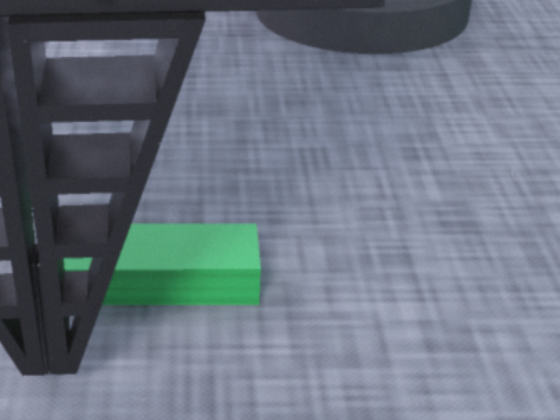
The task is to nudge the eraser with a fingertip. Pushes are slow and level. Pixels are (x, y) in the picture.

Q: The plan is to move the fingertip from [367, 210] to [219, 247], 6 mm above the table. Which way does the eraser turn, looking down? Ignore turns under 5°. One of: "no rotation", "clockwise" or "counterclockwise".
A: no rotation

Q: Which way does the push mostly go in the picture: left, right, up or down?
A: left
